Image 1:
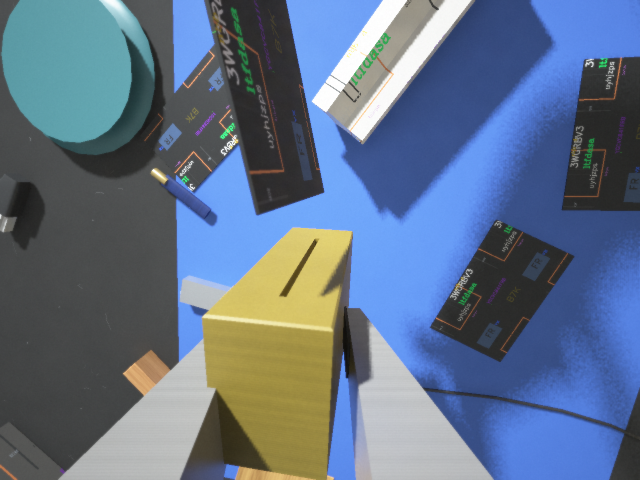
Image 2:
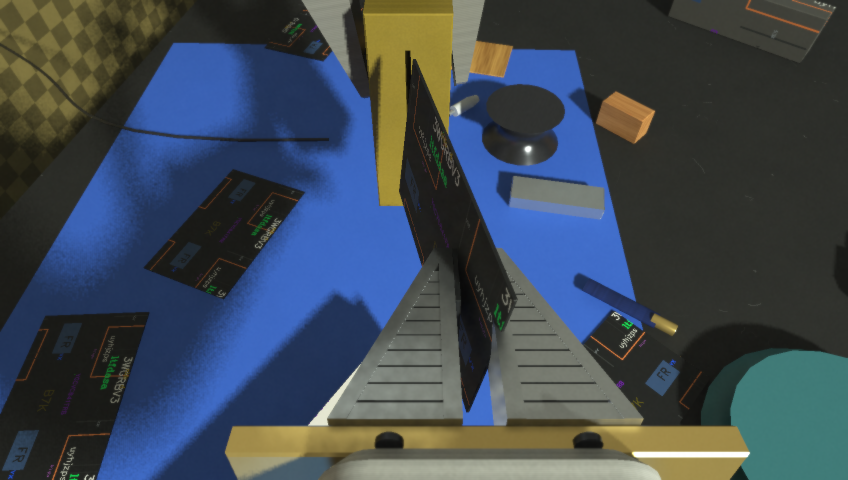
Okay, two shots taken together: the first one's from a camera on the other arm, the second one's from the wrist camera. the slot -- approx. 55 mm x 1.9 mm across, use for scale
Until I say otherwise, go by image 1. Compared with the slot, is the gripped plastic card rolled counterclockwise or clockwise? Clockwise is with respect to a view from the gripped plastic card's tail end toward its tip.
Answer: Clockwise

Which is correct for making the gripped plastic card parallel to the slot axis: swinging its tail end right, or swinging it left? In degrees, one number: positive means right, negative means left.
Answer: 13

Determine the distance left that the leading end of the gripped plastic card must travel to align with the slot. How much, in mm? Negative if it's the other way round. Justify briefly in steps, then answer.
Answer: Tip at (300, 201), slot at (304, 260)
Gap along the axis ≈ 21.1 mm
Pushed straight in, it lands at (299, 271)
Its miss has a component of 4.8 px left
Scale that way ≈ 3.18 px/mm
Offset = 4.8 / 3.18 = 1.5 mm
=> -1.5

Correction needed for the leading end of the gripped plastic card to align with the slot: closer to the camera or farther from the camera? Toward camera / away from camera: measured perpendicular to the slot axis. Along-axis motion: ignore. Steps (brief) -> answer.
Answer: Image 1: tip at (300, 201), slot at (304, 260)
Image 2: tip at (406, 132), slot at (409, 120)
Let g be the gap along the axis, d the offset away from image 1's camera, and s the offset to the right in image 1
s ≈ -1.5 mm
In image 1 it looks 16.6 mm out along the axis: 0.94 g + 0.33 d = 16.6
In image 2 it looks 4.0 mm out along the axis: 0.57 g + 0.8 d + 0.2 s = 4.0
Solving: g = 21.0 mm, d = -9.6 mm
=> Farther

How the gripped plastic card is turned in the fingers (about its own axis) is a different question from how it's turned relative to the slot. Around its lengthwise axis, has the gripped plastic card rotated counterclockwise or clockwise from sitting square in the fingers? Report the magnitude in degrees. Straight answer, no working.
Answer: 7° clockwise

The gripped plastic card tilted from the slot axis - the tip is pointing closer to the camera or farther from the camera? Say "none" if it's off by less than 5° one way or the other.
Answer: Closer

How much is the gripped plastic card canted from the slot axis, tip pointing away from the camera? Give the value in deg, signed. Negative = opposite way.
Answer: -6
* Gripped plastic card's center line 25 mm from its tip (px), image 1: (280, 109)
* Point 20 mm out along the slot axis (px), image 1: (305, 199)
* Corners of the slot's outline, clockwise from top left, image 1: (314, 238), (319, 238), (286, 296), (279, 295)
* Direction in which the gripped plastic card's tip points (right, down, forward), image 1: [0.20, 0.96, 0.17]
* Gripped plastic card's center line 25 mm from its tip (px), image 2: (424, 184)
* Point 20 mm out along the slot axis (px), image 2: (408, 154)
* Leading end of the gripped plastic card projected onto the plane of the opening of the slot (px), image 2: (407, 96)

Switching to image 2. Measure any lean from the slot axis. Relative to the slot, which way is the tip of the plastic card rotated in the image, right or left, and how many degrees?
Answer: Left, 14 degrees
